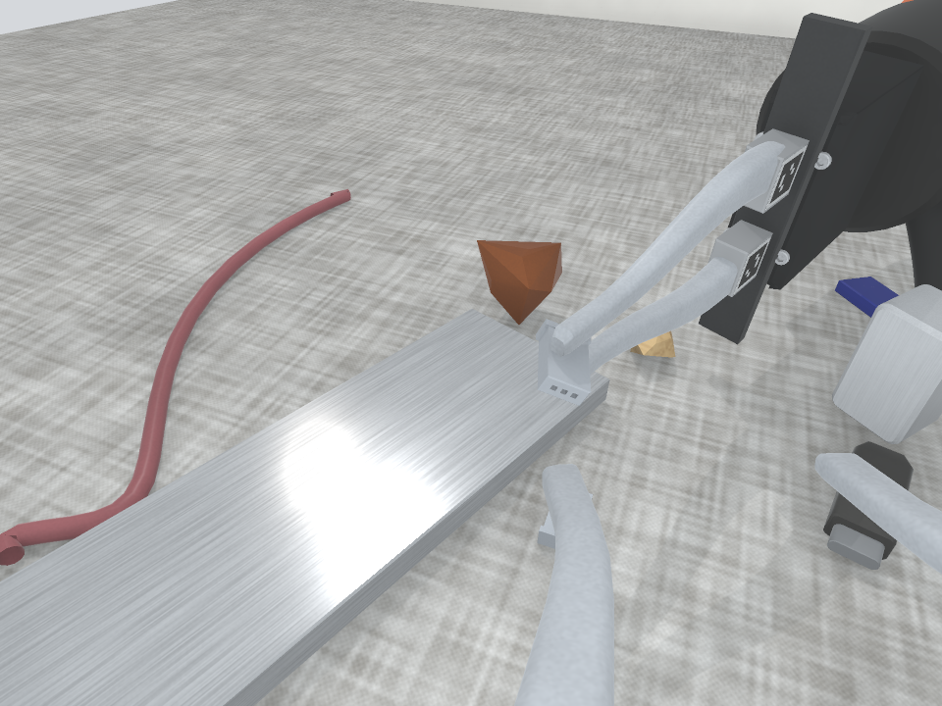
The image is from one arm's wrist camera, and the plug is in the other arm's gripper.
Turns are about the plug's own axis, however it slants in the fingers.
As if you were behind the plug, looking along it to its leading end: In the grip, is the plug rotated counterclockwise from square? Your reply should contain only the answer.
Yes
